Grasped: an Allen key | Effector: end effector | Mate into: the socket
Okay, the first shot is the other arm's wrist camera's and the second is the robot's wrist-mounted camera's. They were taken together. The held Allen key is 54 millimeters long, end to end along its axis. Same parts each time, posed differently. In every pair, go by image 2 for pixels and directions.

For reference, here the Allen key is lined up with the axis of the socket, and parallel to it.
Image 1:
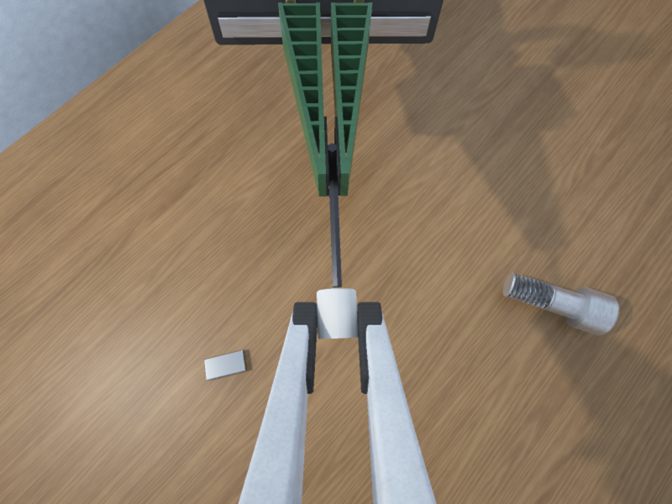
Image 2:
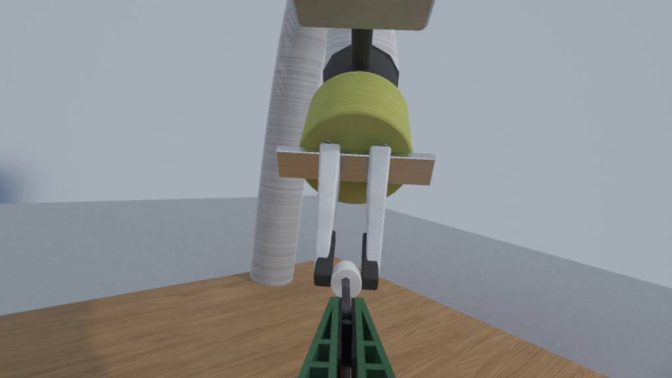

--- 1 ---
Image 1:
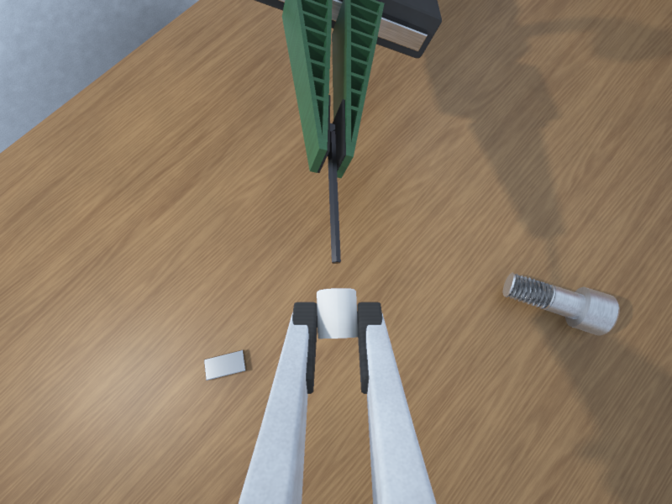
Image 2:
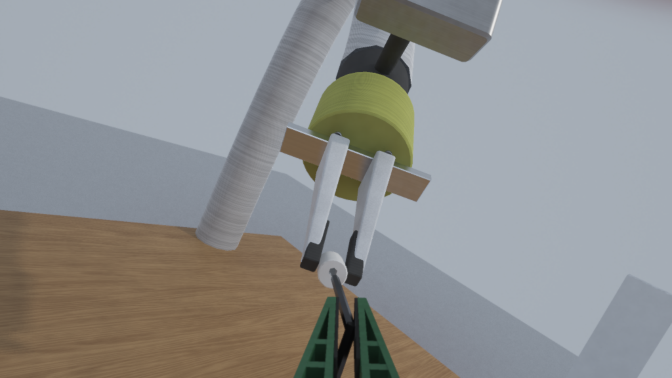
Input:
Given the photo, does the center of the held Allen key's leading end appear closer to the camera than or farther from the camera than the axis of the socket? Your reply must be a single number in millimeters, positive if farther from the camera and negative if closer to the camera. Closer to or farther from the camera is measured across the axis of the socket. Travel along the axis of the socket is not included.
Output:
0
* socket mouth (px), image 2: [332, 271]
